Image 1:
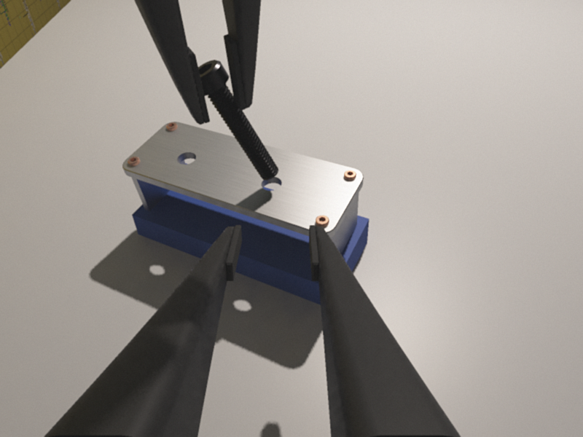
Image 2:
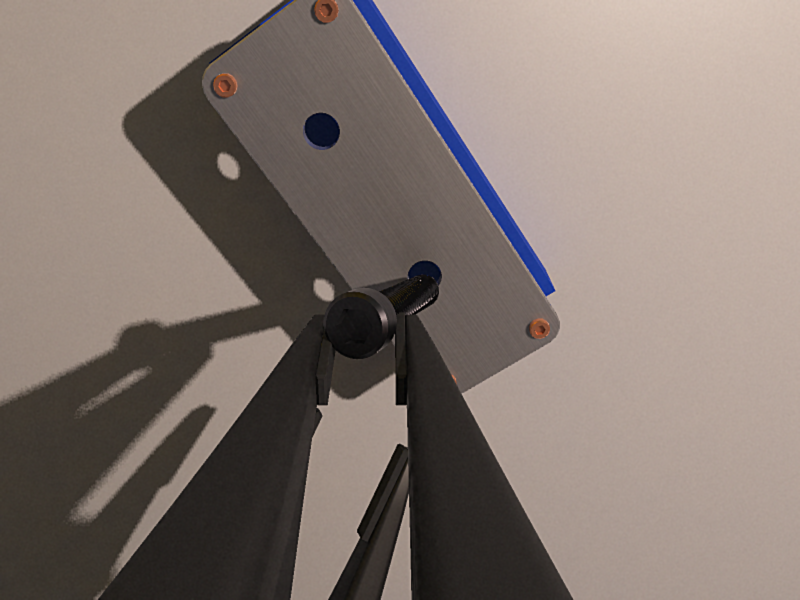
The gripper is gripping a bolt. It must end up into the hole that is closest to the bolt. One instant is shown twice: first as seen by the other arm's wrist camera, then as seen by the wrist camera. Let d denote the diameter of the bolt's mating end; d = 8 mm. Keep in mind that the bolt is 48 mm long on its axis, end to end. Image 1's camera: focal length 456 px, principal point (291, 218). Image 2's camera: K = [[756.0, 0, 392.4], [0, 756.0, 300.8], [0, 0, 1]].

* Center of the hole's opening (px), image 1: (271, 183)
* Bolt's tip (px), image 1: (270, 173)
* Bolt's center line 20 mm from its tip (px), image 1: (245, 135)
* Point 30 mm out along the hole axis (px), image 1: (263, 122)
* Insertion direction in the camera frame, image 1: [0.06, 0.68, 0.73]
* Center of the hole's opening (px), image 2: (424, 276)
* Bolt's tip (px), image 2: (423, 290)
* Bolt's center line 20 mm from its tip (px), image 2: (399, 302)
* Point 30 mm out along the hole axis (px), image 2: (430, 327)
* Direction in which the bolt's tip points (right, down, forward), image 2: [0.30, -0.15, 0.94]
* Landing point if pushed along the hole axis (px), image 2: (422, 280)
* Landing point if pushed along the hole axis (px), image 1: (271, 185)
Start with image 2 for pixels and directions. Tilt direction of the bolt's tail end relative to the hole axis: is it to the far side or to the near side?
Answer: Near side
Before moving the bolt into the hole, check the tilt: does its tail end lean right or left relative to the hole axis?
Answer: Left
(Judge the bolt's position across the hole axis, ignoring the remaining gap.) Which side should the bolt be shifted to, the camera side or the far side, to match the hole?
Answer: The camera side, 1 mm.
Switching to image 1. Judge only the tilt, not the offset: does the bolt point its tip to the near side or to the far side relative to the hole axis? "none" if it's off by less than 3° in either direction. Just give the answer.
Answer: Near side
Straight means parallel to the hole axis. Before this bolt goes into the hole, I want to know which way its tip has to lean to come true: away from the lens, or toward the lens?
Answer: Away from the lens
